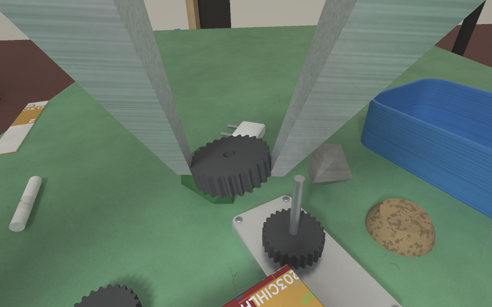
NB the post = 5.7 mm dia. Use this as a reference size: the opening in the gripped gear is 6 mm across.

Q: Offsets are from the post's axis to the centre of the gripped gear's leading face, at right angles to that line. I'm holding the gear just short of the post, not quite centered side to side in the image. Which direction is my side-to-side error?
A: Leftward.
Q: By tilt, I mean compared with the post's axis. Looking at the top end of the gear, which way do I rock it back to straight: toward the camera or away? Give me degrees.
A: Toward the camera, 3°
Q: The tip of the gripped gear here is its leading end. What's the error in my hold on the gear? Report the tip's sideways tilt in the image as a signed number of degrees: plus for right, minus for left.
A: 9°
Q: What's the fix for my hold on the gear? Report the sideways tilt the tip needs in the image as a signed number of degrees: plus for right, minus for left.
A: -9°
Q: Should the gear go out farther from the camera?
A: Yes
